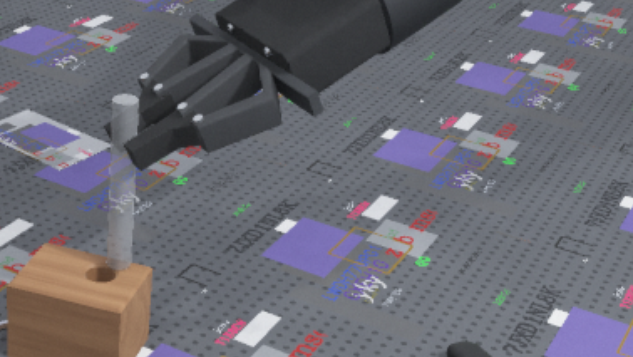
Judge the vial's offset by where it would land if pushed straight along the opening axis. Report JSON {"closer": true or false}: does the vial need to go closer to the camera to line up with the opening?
{"closer": true}
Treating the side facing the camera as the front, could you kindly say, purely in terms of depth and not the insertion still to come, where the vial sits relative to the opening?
Behind it
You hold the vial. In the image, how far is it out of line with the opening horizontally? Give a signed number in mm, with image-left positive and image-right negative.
-9.3 mm
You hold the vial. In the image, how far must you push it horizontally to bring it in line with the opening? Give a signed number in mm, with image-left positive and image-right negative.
+9.3 mm
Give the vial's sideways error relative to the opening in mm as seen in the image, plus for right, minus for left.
+9.3 mm
